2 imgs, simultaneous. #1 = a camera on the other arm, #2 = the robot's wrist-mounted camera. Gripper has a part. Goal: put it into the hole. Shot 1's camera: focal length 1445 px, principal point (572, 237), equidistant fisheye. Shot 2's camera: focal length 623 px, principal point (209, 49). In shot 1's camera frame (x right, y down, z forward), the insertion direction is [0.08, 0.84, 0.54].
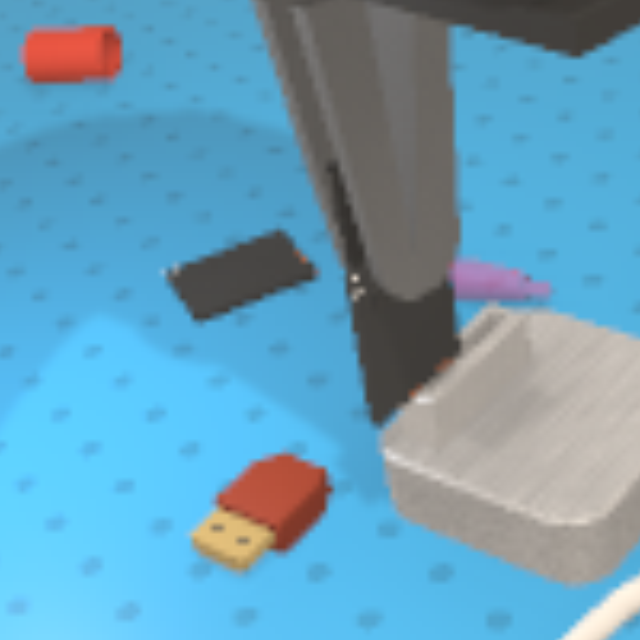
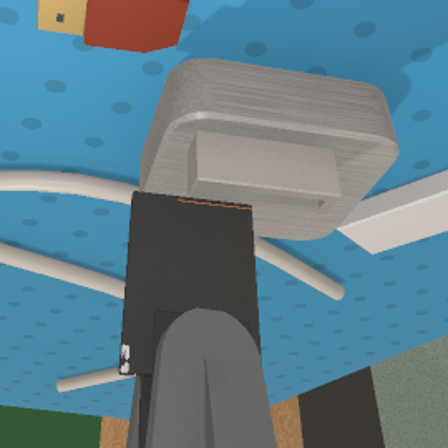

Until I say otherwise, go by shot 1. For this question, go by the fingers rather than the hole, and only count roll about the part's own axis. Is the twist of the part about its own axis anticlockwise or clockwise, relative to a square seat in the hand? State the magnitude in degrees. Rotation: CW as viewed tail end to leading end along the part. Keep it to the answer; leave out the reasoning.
anticlockwise, 9°
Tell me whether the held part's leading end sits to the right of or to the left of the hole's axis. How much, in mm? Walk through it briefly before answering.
Leading end at (417, 388), hole at (462, 349)
Gap along the axis ≈ 1.7 mm
Pushed straight in, it lands at (418, 395)
Its miss has a component of 50.9 px to the left
Scale that way ≈ 5.46 px/mm
Offset = 50.9 / 5.46 = 9.3 mm
Answer: left, 9.3 mm
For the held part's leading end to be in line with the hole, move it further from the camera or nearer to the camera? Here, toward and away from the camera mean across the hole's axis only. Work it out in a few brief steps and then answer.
Shot 1: leading end at (417, 388), hole at (462, 349)
Shot 2: leading end at (192, 199), hole at (264, 198)
Let g be the gap along the axis, d the offset away from shot 1's camera, and s the offset to the right in shot 1
s ≈ -9.3 mm
In shot 1 it looks -5.7 mm out along the axis: 0.81 g + 0.59 d + 0.01 s = -5.7
In shot 2 it looks -14.2 mm across the axis (right is positive): 0.93 d + 0.36 s = -14.2
Solving: g = 1.6 mm, d = -11.7 mm
Answer: further
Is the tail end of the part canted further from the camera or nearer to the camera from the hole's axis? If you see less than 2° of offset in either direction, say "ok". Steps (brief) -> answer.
Leading end at (417, 388)
10 mm back along its center line: (410, 344)
If it were straight, that would be at (408, 344)
The difference has a component of 0.7 px nearer to the camera
At about 3.35 px/mm, that's 0.7 / 3.35 = 0.2 mm
Its tail end leans asin(0.2 / 10) = 1° that way, so its leading end points further from the camera
Answer: ok
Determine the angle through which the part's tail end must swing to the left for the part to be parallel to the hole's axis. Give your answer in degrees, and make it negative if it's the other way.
1
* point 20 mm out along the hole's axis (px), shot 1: (448, 260)
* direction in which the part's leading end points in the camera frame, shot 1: [0.05, 0.83, 0.55]
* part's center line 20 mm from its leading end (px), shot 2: (192, 303)
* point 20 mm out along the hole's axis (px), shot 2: (273, 296)
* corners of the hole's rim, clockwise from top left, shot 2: (206, 186), (325, 200), (319, 208), (202, 195)
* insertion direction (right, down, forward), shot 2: [-0.02, -0.74, 0.68]
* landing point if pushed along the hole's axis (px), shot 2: (192, 192)
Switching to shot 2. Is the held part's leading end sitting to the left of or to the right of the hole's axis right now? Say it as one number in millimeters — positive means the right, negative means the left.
-14.5
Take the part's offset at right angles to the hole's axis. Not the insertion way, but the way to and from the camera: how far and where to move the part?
3.6 mm farther from the camera
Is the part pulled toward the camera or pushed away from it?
pulled
